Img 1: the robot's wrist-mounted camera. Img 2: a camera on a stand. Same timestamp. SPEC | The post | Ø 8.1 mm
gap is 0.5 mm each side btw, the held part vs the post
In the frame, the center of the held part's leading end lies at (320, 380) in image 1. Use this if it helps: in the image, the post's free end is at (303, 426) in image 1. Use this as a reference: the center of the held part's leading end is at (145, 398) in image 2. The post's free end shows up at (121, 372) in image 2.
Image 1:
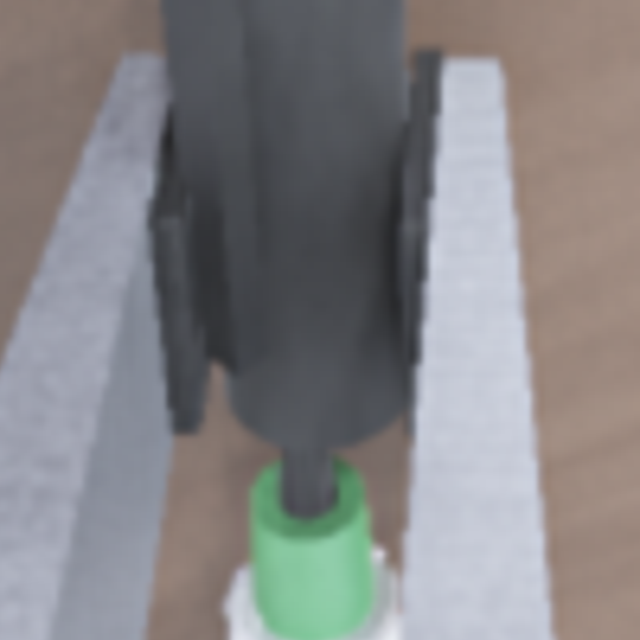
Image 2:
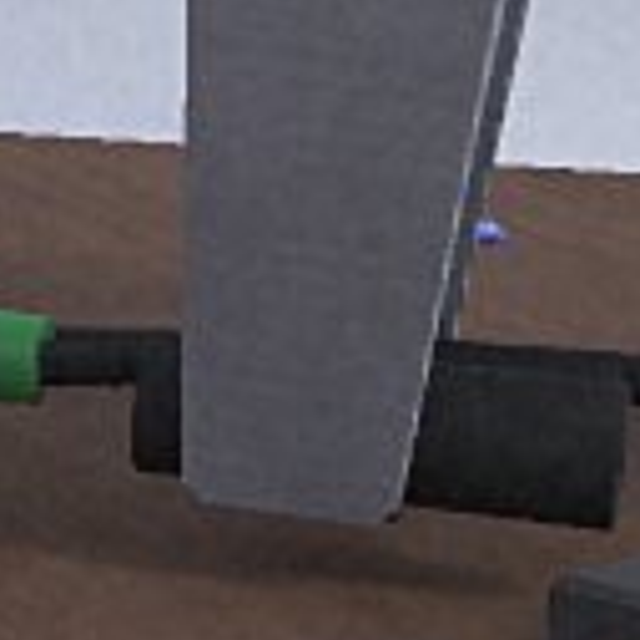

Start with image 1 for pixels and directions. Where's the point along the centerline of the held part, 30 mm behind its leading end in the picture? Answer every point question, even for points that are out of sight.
(299, 23)
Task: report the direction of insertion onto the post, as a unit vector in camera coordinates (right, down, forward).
[-0.02, 0.81, 0.59]
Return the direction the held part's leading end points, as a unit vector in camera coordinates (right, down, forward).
[-0.02, 0.80, 0.59]
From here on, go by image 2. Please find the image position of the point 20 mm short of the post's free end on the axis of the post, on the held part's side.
(355, 403)
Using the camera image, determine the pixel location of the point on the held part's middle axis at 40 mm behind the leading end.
(618, 458)
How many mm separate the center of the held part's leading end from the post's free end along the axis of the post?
2.4 mm
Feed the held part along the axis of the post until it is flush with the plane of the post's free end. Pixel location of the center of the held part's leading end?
(117, 395)
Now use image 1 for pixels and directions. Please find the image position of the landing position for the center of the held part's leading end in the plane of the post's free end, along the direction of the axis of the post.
(322, 405)
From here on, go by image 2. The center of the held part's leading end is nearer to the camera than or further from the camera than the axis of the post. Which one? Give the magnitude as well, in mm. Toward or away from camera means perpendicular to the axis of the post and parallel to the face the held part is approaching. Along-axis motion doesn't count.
Nearer, 0.8 mm
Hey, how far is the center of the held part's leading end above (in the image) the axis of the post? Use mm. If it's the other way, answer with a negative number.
-1.9
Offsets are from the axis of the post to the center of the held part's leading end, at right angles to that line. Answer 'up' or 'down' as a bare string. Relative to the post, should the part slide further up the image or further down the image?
up
